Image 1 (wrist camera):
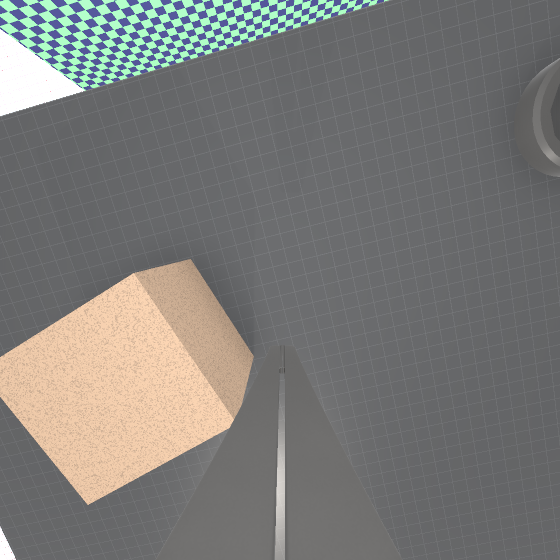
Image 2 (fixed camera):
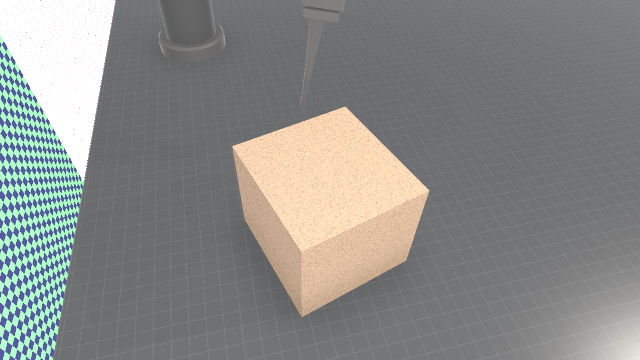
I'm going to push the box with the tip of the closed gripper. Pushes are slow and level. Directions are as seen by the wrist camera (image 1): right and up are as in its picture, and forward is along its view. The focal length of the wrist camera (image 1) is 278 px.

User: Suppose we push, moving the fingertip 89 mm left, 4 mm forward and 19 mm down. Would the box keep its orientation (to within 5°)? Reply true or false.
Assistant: true
